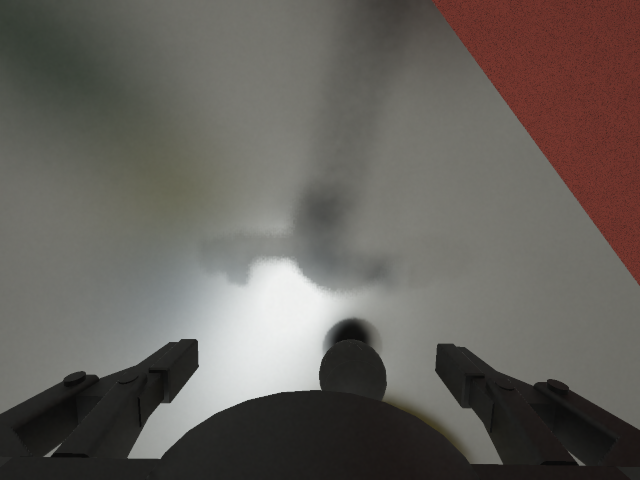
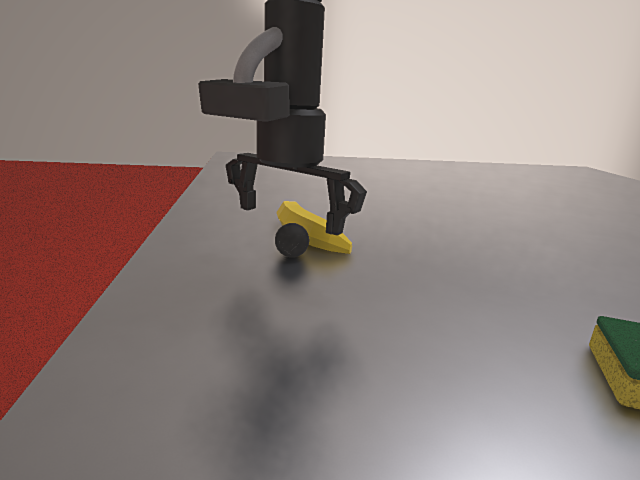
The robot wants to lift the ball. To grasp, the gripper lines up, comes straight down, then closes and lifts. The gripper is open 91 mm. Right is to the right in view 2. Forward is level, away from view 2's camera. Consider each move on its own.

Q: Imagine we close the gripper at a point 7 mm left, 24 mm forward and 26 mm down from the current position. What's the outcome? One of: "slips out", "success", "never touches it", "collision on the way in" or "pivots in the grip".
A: slips out

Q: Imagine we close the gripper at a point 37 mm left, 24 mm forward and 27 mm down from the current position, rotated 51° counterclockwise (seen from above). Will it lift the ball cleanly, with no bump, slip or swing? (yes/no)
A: no
